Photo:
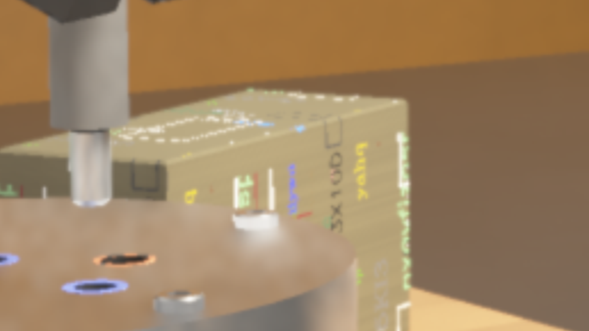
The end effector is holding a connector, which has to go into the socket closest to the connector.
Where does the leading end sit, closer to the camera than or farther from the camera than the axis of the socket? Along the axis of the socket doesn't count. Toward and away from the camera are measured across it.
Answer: Closer

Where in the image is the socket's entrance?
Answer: (95, 286)

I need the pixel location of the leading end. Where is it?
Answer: (91, 203)

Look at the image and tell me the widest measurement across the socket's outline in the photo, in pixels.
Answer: 44

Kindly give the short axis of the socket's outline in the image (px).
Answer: 8

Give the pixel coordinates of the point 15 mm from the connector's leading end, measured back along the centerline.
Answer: (89, 95)

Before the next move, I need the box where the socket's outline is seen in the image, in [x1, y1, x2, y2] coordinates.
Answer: [73, 282, 117, 291]

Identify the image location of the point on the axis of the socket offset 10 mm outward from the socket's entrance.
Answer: (94, 215)

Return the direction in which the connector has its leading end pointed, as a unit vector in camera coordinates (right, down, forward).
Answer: [0.01, 1.00, 0.04]

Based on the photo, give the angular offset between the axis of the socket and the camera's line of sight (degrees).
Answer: 79

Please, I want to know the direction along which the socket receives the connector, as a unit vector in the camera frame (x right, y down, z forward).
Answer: [0.01, 1.00, 0.04]

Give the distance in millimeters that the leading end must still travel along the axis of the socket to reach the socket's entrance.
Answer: 12.2 mm

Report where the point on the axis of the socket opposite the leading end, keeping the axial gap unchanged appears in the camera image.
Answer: (93, 199)

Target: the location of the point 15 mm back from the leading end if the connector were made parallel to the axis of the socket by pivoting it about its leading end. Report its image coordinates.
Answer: (89, 95)

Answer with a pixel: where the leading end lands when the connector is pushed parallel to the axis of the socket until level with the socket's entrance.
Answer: (92, 292)
